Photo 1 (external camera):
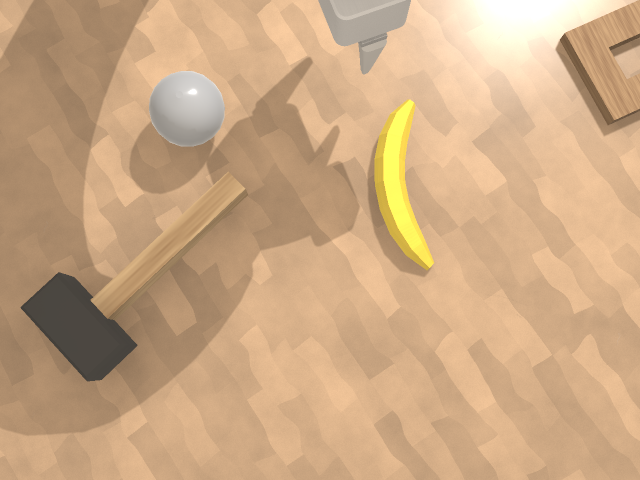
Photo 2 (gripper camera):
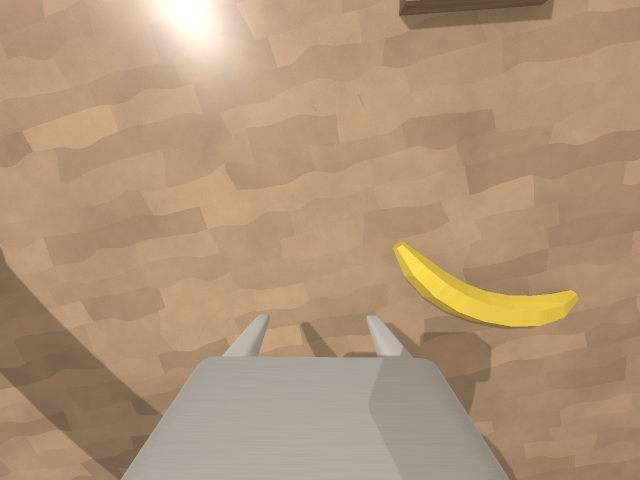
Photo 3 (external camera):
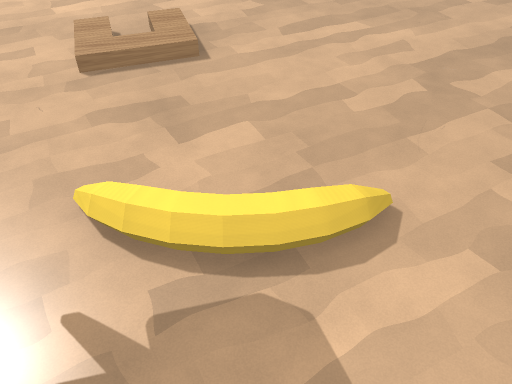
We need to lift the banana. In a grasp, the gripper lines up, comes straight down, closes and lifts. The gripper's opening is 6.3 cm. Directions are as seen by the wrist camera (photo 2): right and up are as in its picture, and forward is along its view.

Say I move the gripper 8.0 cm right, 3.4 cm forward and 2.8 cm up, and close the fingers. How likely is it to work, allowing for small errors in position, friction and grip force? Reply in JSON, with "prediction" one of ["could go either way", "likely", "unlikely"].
{"prediction": "could go either way"}
